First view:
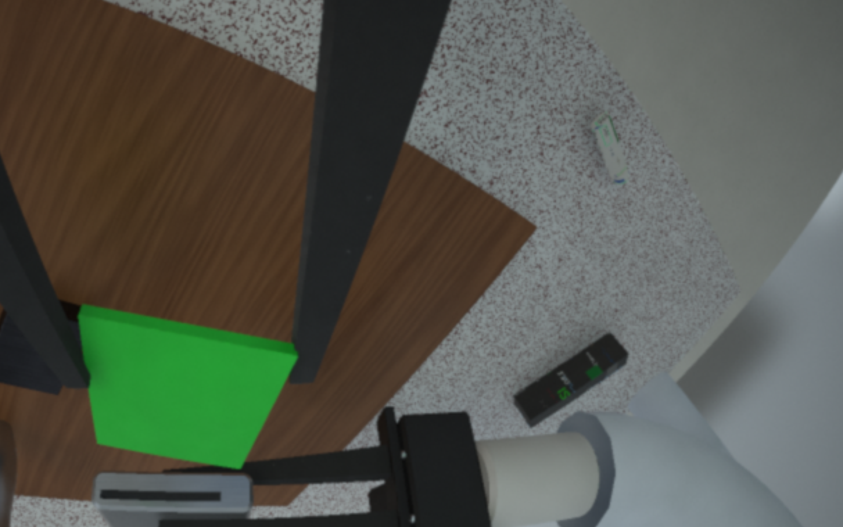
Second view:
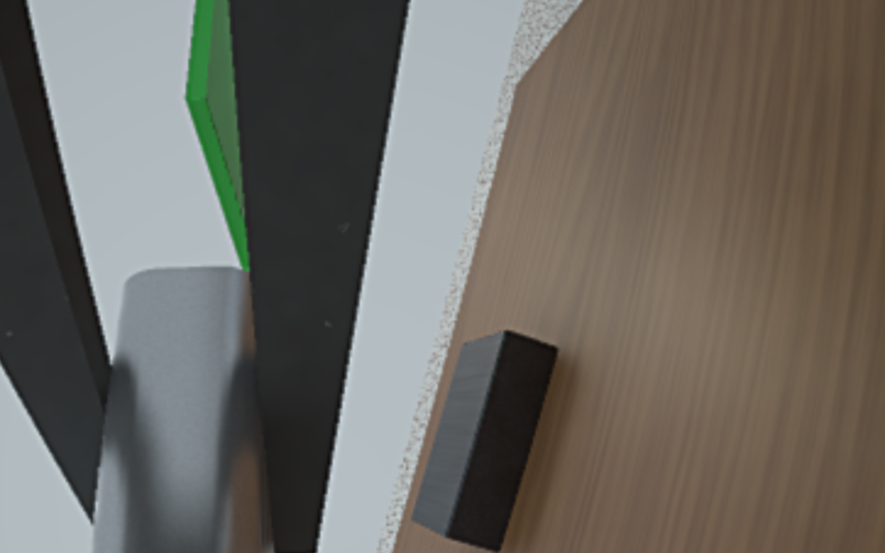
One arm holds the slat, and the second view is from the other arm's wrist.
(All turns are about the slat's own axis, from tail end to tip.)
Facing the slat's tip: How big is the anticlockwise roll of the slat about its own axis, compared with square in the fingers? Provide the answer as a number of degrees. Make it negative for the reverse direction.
+7.2
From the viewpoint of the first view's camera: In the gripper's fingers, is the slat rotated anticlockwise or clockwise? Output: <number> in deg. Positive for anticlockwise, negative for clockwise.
-7.2
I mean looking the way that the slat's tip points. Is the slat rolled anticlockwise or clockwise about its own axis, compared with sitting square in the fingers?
clockwise
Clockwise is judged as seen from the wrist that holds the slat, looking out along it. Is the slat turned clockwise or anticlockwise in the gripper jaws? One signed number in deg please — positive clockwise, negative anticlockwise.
+7.2
